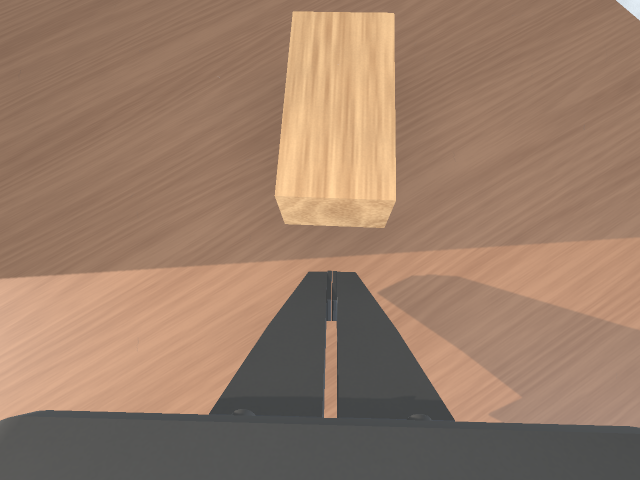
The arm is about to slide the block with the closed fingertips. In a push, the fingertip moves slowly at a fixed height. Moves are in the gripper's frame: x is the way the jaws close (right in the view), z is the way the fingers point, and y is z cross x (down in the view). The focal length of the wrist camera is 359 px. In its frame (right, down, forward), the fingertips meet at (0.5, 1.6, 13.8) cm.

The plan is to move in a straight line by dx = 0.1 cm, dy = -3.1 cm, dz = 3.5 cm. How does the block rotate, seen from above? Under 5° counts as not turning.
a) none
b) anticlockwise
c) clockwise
a
